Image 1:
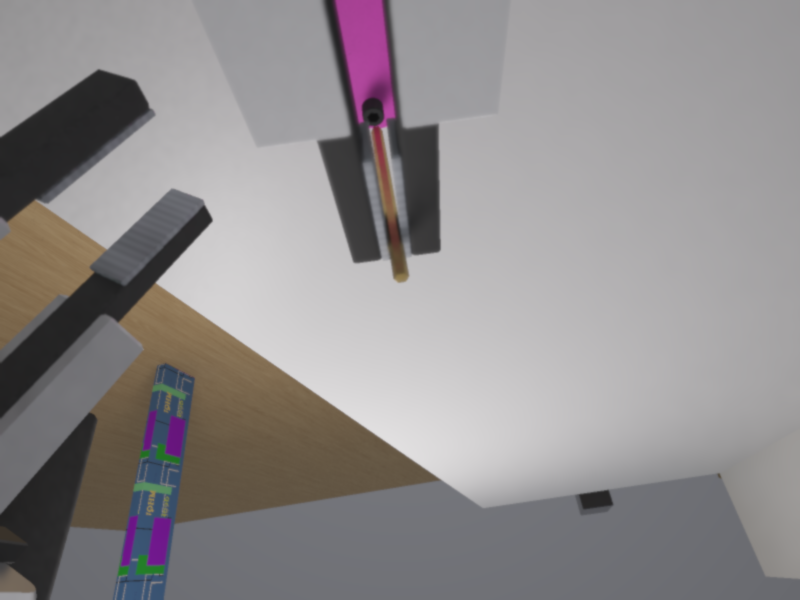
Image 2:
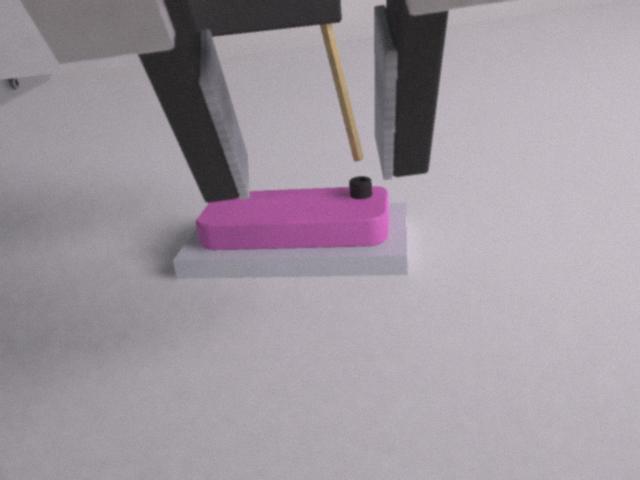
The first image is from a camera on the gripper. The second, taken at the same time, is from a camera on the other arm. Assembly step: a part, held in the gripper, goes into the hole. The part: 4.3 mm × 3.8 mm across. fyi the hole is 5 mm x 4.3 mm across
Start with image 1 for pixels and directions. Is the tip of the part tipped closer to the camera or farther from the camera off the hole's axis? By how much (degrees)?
Farther, 9.3 deg

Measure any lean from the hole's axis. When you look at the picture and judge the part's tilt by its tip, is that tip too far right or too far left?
The tip is too far left.

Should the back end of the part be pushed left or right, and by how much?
Left, 1.5°

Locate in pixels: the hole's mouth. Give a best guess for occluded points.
(373, 117)

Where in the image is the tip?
(376, 130)

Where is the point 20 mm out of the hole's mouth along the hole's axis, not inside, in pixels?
(377, 153)

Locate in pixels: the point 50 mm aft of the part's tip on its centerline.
(391, 215)

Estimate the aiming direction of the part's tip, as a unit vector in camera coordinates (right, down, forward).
[-0.12, -0.75, 0.65]

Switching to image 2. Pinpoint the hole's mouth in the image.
(360, 179)

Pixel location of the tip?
(358, 159)

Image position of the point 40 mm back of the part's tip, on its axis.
(331, 48)

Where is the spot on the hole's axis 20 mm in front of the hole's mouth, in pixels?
(356, 126)

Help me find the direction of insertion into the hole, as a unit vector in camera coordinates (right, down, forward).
[0.10, 0.89, 0.45]

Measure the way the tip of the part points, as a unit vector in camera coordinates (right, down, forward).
[0.26, 0.87, 0.42]

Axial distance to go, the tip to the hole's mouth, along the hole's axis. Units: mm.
7.6 mm

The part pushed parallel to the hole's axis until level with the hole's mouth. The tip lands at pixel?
(360, 179)

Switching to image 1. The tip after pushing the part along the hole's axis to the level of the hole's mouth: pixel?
(375, 117)
